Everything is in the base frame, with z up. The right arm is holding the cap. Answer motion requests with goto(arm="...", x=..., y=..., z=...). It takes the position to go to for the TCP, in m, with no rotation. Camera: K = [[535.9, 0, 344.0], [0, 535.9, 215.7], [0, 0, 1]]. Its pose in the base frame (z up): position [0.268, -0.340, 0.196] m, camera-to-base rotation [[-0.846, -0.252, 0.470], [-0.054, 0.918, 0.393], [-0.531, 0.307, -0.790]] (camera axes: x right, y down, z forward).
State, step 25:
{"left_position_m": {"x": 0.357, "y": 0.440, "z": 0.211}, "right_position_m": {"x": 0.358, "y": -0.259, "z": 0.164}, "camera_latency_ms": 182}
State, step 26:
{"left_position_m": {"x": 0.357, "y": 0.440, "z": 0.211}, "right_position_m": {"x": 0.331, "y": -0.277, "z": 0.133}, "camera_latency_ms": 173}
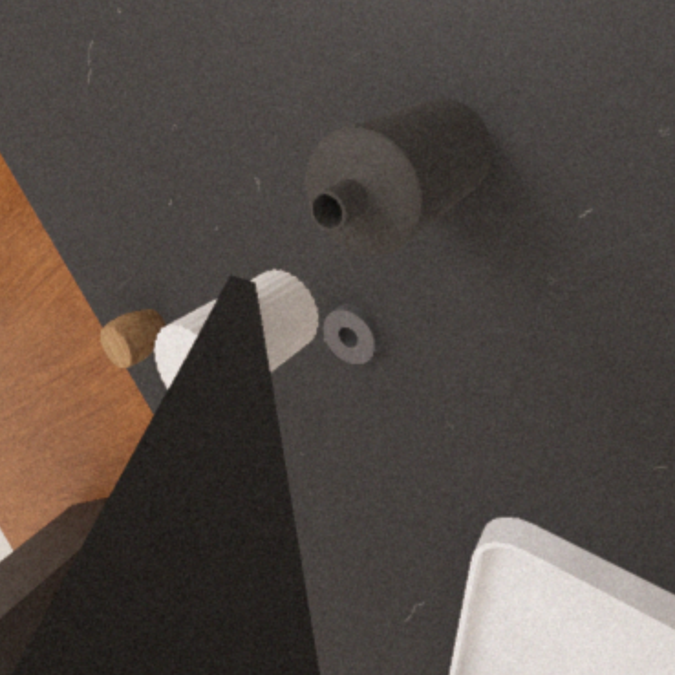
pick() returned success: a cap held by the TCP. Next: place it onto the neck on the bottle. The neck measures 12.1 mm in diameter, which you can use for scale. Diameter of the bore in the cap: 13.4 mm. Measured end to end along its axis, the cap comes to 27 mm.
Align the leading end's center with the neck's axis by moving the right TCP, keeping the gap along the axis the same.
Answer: goto(arm="right", x=0.344, y=-0.285, z=0.133)
